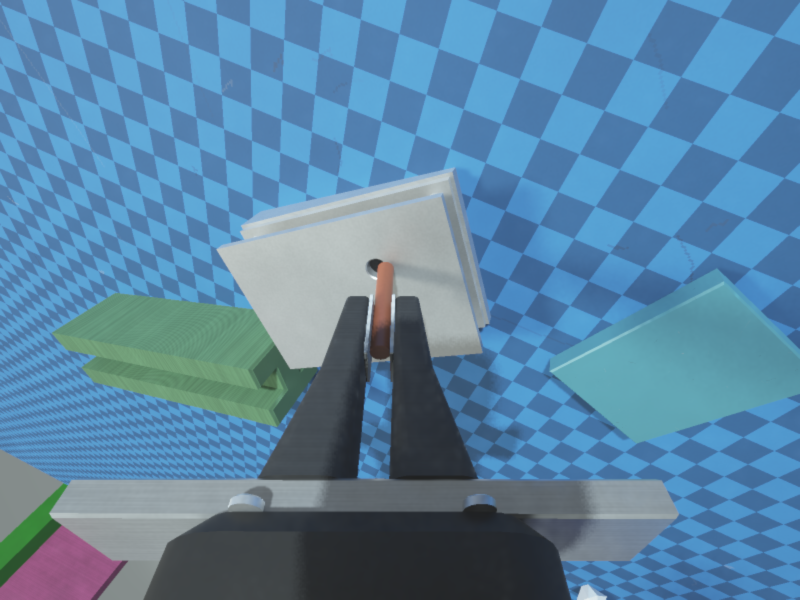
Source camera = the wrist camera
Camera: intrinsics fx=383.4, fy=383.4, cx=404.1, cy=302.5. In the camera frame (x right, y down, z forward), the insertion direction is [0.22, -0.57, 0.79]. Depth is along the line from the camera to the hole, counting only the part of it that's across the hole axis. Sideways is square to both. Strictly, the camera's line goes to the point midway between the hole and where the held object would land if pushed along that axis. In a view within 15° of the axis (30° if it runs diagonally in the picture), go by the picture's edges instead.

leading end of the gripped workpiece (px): [385, 268]
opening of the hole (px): [377, 269]
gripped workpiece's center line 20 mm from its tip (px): [383, 309]
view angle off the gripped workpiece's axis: 35 degrees
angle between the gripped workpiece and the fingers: 0 degrees
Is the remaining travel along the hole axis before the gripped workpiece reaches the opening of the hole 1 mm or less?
yes
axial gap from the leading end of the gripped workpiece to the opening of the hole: 0.7 mm
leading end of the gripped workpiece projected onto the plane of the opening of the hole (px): [386, 267]
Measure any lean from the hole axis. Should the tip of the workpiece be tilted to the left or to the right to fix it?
The tip should be tilted to the right.
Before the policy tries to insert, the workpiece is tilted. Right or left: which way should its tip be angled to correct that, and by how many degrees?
Right, 13 degrees
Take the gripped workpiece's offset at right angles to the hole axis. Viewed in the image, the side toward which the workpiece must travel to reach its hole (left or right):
Left
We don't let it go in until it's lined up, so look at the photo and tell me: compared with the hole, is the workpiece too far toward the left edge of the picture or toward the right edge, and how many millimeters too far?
Toward the right edge, 2.4 mm
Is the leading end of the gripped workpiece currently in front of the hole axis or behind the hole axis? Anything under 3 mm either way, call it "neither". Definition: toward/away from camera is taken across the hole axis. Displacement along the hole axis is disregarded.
neither
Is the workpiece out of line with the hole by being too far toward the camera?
Yes
